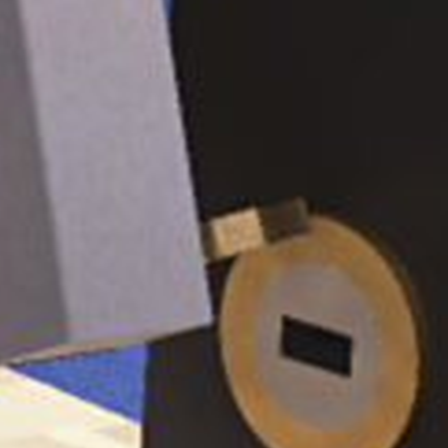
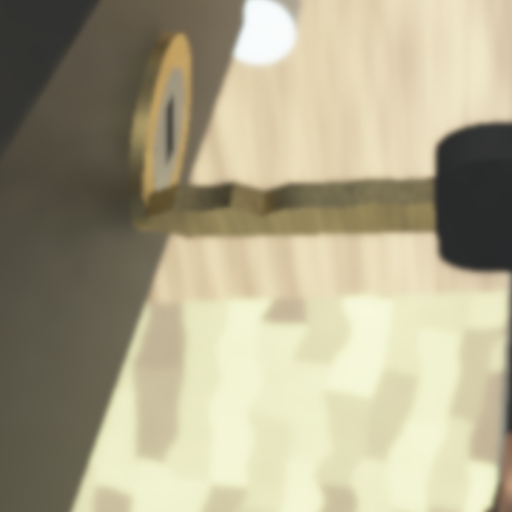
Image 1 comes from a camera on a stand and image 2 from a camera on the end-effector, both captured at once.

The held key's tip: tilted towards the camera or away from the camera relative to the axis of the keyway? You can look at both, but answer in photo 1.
away

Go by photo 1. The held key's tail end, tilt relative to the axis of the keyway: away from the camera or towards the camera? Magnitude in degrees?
5° towards

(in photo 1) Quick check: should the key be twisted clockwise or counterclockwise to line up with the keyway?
clockwise

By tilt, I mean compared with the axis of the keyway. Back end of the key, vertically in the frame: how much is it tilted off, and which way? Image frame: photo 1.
3°, down

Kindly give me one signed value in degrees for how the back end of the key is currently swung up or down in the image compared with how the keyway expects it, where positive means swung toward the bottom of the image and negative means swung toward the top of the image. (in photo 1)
+3°
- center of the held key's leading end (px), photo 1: (297, 218)
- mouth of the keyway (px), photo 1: (316, 346)
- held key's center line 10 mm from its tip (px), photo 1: (211, 240)
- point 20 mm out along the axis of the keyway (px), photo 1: (114, 395)
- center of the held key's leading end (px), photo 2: (149, 210)
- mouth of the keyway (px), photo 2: (169, 129)
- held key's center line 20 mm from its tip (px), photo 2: (366, 205)
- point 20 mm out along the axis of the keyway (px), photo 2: (371, 143)
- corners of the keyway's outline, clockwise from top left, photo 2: (173, 91), (173, 149), (165, 168), (165, 109)
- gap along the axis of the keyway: 0.3 mm
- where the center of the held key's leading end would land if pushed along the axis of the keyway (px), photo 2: (145, 210)
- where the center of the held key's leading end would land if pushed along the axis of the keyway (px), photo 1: (300, 217)

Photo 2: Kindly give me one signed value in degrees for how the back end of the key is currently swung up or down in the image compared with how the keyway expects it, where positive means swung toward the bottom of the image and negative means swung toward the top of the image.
-5°

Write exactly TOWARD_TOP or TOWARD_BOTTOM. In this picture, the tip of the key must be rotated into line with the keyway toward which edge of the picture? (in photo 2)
TOWARD_TOP
